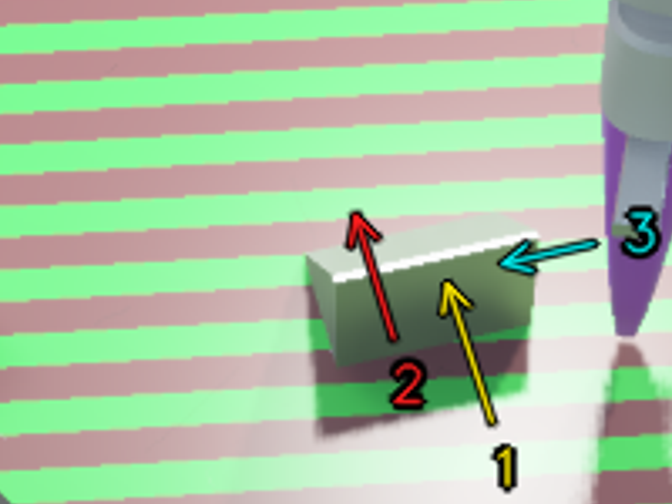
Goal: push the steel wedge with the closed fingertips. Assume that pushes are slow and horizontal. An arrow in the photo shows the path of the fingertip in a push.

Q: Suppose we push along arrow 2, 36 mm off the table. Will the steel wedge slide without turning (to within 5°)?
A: No.

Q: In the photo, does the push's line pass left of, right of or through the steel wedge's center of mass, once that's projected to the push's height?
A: Left of it

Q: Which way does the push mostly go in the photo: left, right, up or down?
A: up

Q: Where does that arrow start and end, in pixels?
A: From (393, 338) to (355, 216)
